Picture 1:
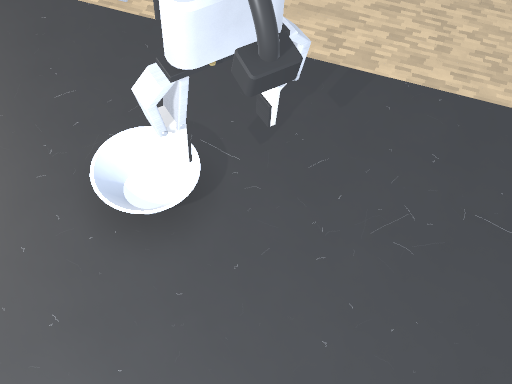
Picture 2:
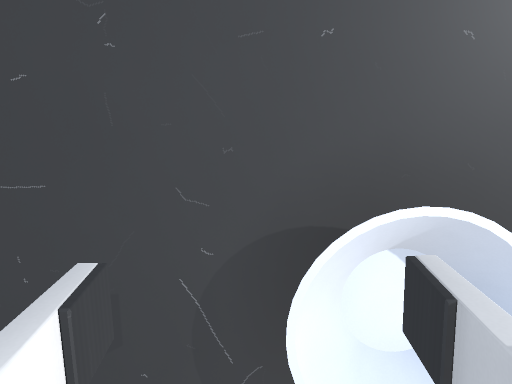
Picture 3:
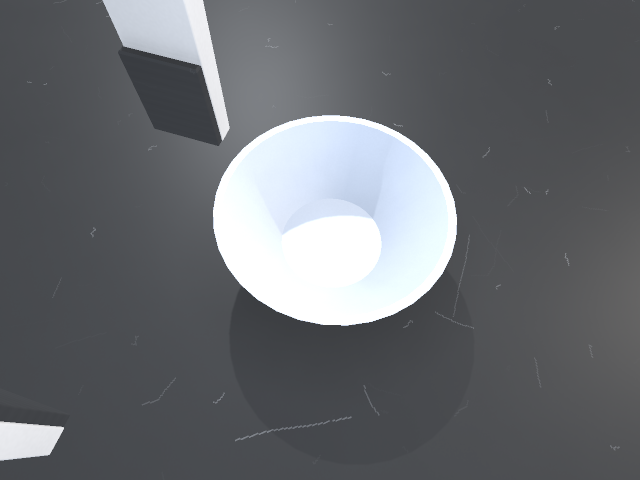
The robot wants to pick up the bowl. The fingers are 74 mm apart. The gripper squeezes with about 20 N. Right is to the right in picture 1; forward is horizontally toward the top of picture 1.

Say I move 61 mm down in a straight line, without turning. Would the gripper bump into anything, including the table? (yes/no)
yes
